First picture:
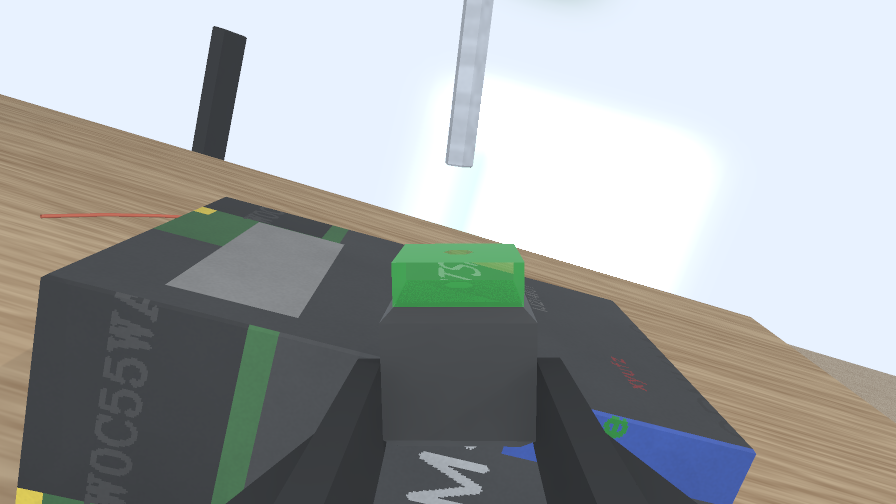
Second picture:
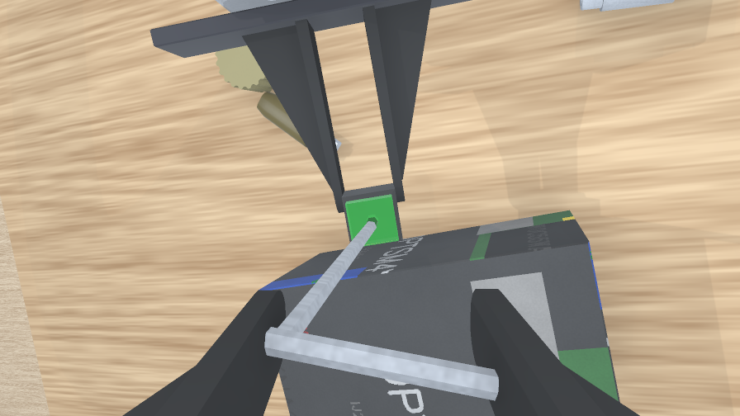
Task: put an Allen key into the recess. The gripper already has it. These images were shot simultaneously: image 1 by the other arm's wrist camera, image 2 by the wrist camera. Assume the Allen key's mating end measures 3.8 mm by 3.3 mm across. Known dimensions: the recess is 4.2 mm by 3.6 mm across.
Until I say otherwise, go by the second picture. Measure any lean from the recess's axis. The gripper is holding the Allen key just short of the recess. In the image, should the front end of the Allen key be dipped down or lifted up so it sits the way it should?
up
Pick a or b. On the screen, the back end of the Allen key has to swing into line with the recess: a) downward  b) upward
a
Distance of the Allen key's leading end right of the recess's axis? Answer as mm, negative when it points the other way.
-0.3
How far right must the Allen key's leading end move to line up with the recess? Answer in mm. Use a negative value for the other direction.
0.3
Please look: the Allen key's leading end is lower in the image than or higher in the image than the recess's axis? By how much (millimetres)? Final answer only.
higher, 1.3 mm
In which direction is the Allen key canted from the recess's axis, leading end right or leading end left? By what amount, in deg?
right, 8°
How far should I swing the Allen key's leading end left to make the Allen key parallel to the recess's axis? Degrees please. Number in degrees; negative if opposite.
8
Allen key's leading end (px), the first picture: (458, 166)
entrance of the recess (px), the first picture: (458, 252)
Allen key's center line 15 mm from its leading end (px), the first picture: (473, 44)
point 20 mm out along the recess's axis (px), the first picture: (457, 99)
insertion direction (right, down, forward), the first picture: [0.01, 0.99, 0.16]
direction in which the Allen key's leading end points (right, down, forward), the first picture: [-0.12, 0.97, 0.22]
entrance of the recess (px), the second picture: (372, 222)
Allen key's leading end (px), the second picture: (370, 226)
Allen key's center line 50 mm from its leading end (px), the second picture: (335, 272)
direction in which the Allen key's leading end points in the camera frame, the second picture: [0.15, -0.15, 0.98]
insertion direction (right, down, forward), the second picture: [0.02, -0.19, 0.98]
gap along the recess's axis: 11.5 mm
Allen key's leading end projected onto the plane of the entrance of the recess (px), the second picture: (371, 218)
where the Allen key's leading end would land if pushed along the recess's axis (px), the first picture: (459, 253)
